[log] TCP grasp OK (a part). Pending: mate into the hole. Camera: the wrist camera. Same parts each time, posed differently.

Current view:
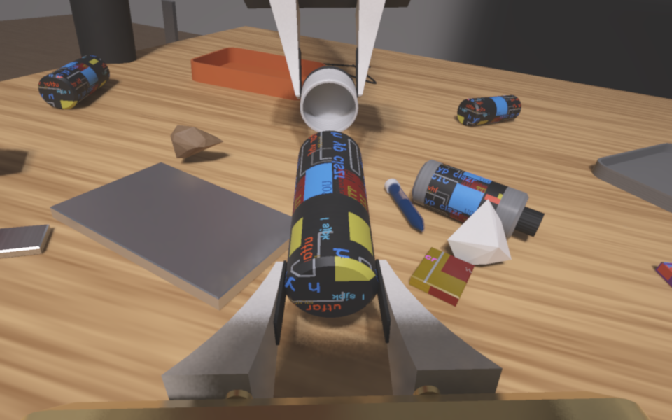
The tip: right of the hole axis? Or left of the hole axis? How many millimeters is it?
0.0 mm
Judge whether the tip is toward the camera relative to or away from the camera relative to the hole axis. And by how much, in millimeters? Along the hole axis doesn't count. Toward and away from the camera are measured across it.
0.1 mm away
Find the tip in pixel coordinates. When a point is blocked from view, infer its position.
[329, 156]
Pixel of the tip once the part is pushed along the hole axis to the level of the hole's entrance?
[329, 109]
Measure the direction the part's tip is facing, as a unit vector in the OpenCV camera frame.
[-0.02, -0.64, 0.77]

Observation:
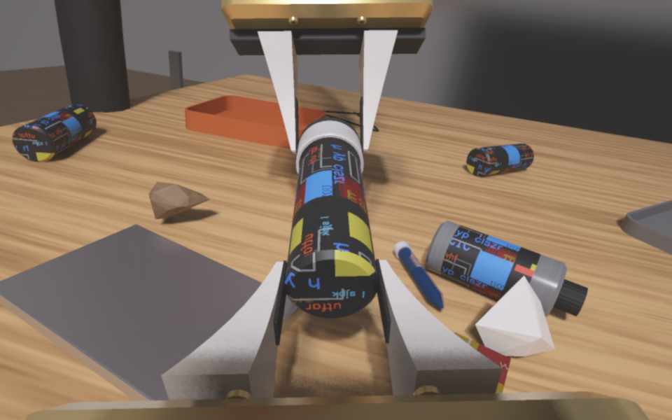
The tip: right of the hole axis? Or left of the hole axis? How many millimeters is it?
0.0 mm
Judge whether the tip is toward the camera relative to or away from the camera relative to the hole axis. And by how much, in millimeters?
0.0 mm
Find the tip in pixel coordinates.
[329, 169]
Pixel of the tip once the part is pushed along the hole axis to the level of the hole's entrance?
[329, 166]
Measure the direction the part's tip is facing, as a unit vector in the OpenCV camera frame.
[-0.02, -0.55, 0.83]

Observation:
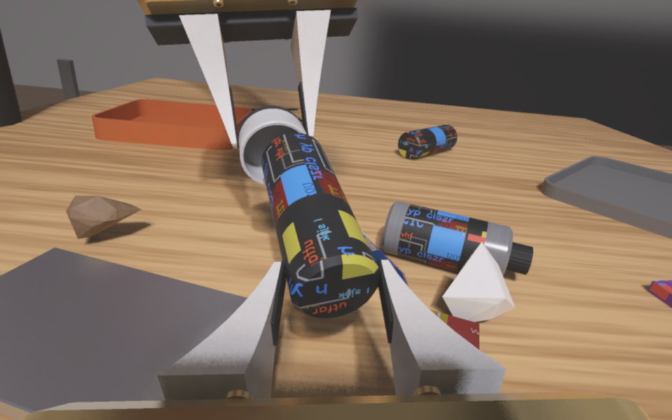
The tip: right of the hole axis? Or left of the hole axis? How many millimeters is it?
6.8 mm right
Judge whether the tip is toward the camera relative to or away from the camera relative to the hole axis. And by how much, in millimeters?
3.1 mm away
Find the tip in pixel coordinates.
[292, 159]
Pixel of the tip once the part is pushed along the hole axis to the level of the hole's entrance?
[292, 157]
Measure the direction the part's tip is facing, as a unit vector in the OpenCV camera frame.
[-0.26, -0.62, 0.74]

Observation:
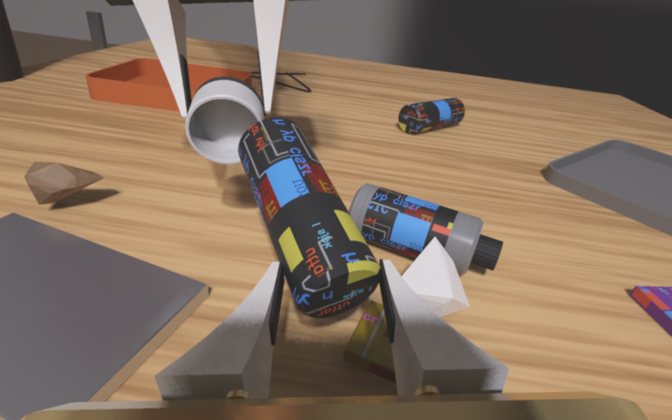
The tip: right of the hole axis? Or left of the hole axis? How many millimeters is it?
20.0 mm right
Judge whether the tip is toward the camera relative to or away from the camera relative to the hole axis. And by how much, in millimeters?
0.9 mm away
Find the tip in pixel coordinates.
[270, 143]
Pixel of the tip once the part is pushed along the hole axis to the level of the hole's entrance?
[270, 137]
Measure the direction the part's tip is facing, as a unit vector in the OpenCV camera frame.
[-0.39, -0.70, 0.60]
